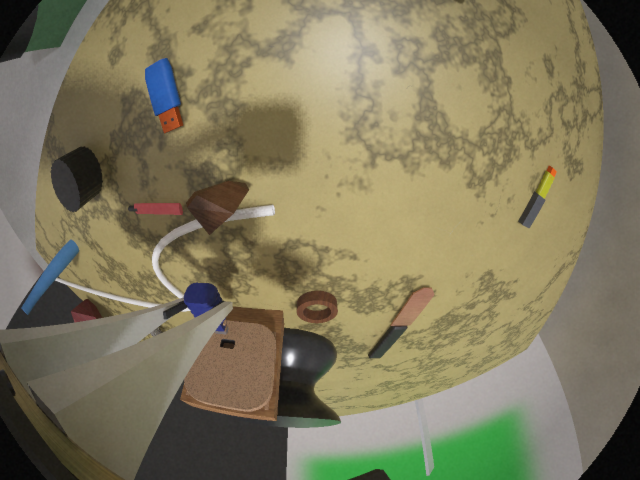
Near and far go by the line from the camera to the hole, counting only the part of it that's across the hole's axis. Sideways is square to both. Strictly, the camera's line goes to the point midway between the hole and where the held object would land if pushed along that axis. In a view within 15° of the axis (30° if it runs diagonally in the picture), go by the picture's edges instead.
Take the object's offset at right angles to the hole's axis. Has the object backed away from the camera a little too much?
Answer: Yes
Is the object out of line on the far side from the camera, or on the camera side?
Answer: On the far side from the camera, 2 mm.
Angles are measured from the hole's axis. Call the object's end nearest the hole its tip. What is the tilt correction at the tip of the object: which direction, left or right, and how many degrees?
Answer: Left, 3°
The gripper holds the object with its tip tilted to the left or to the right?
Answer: The tip is tilted to the right.
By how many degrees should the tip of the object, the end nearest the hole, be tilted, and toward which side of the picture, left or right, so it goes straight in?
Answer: 3° to the left
